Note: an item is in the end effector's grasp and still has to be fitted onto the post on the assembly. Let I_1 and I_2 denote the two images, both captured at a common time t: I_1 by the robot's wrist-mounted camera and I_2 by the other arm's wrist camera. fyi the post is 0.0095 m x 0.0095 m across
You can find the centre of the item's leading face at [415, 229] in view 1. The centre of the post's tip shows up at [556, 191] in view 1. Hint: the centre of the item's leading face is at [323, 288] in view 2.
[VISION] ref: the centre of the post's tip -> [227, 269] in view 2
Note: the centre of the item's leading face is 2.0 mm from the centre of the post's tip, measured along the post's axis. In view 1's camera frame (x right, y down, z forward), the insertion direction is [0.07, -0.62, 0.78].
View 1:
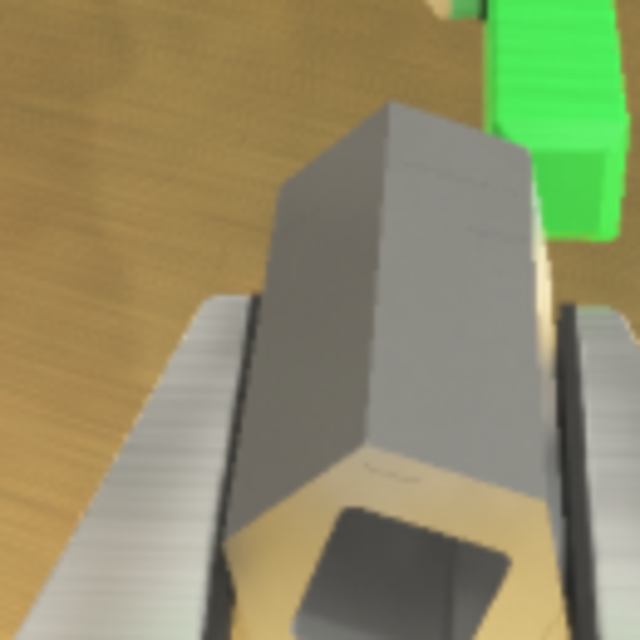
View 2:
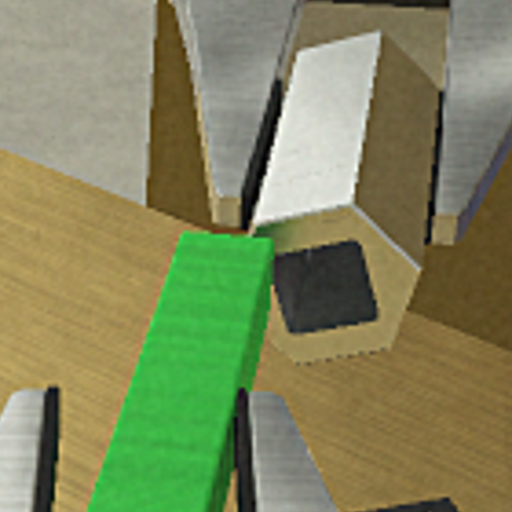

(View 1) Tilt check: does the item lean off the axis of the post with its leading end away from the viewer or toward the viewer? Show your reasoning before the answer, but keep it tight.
If it were straight, the item would be seen about 30° from end-on
It's seen about 28° from end-on
Its back end leans 30 - 28 = 2° toward the viewer, so its leading end points away from the viewer
=> Away
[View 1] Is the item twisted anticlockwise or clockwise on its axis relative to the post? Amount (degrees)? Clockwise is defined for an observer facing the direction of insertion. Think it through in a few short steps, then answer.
Across its leading end, its midline runs from [287, 187] to [541, 271]
Matched to the post, that would run from [281, 225] to [551, 234]
So it's rolled about 18° clockwise
=> 18° clockwise
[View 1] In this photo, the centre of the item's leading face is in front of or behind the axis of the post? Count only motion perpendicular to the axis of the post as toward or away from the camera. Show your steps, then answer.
View 1: leading end at [415, 229], post at [556, 191]
View 2: leading end at [323, 288], post at [227, 269]
Let g be the gap along the axis, d the offset away from view 1's camera, and s the offset to the right in view 1
s ≈ -9.9 mm
In view 1 it looks 1.9 mm out along the axis: 0.49 g + 0.87 d + 0.06 s = 1.9
In view 2 it looks 0.7 mm out along the axis: 0.5 g - 0.86 d - 0.12 s = 0.7
Solving: g = 2.0 mm, d = 1.7 mm
=> Behind
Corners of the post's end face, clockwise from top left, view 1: [504, 139], [617, 142], [607, 241], [497, 237]
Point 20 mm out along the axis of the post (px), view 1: [565, 347]
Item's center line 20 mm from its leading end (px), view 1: [408, 380]
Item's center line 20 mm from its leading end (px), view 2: [340, 195]
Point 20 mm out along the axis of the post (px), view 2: [251, 182]
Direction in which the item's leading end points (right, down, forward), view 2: [-0.21, 0.65, -0.73]
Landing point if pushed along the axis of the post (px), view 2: [321, 298]
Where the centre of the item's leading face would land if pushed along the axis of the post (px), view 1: [416, 215]
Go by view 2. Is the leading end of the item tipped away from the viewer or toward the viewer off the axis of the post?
Away
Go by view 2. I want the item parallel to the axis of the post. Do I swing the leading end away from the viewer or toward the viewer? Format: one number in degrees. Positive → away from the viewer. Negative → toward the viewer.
-2
